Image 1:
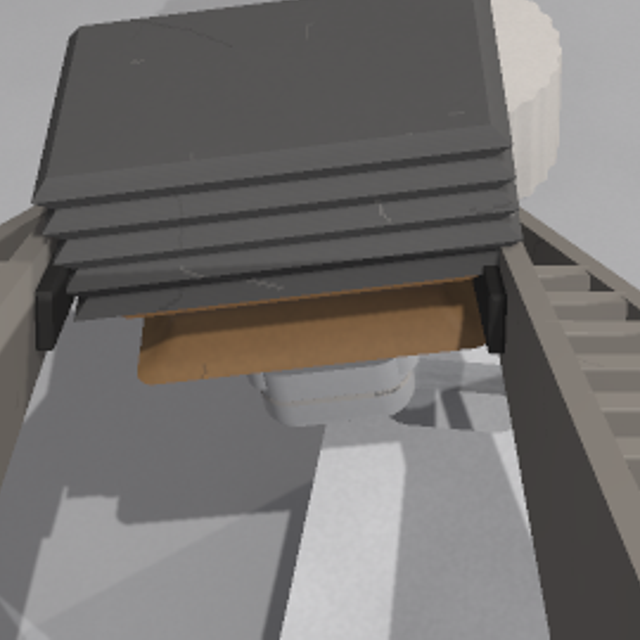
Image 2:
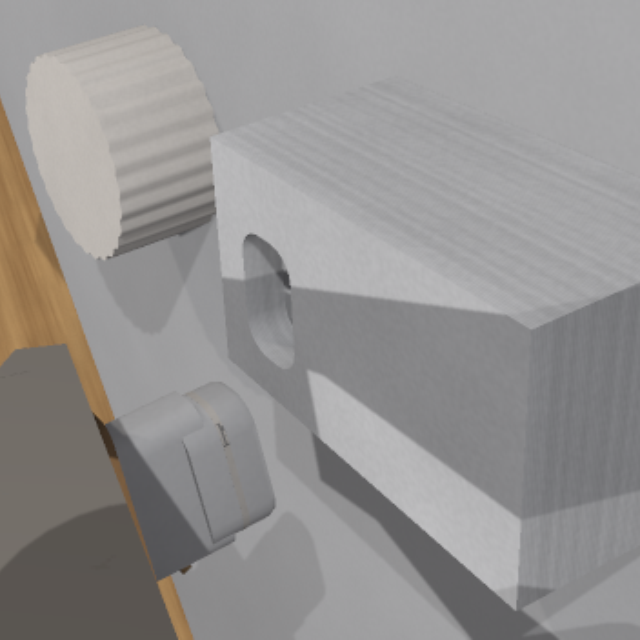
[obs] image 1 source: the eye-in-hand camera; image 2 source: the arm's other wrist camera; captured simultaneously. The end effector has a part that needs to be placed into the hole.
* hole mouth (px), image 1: [454, 394]
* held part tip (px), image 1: [340, 390]
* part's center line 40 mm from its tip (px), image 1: [281, 121]
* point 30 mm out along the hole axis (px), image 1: [449, 218]
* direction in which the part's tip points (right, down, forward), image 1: [0.13, 0.80, 0.59]
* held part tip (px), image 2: [245, 445]
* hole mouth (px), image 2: [268, 302]
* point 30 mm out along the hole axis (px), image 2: [50, 387]
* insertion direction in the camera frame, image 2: [0.90, -0.30, 0.32]
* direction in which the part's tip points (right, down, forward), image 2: [0.89, -0.36, 0.27]
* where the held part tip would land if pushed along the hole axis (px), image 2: [313, 415]
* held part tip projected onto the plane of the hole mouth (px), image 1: [345, 444]
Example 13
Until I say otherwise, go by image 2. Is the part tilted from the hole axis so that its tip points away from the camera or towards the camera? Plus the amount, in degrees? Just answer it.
towards, 4°
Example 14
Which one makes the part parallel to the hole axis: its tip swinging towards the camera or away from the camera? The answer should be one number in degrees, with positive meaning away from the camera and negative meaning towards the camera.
+4
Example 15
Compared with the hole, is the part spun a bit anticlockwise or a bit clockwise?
anticlockwise
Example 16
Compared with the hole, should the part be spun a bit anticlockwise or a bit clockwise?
clockwise
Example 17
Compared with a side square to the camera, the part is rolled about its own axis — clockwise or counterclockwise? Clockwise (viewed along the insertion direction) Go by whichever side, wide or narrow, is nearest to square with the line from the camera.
clockwise
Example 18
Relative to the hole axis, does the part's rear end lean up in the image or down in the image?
down
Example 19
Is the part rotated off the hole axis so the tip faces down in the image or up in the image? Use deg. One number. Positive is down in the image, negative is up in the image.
-3
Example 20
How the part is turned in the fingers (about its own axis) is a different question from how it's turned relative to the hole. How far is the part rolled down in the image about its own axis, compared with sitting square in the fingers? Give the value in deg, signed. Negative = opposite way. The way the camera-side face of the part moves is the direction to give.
-1
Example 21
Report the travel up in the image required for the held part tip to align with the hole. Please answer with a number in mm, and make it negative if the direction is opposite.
+14.8
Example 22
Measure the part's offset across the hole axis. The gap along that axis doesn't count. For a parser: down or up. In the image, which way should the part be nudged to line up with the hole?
up
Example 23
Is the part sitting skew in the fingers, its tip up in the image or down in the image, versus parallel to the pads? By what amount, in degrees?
up, 9°
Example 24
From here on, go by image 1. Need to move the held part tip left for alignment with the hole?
no
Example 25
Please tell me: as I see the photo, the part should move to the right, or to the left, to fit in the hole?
To the right
